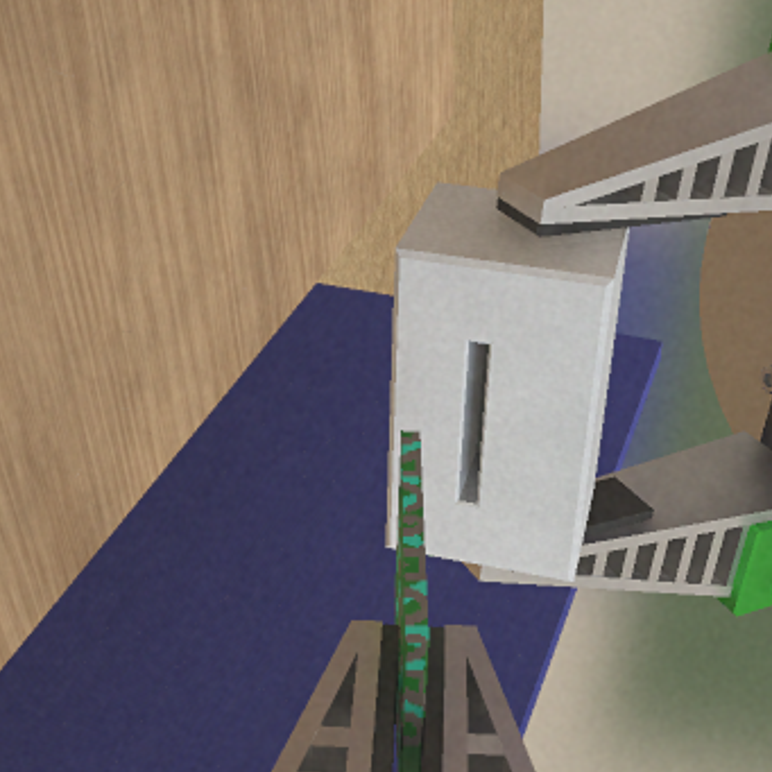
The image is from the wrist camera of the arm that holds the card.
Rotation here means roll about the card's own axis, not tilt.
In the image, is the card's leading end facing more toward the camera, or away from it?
away
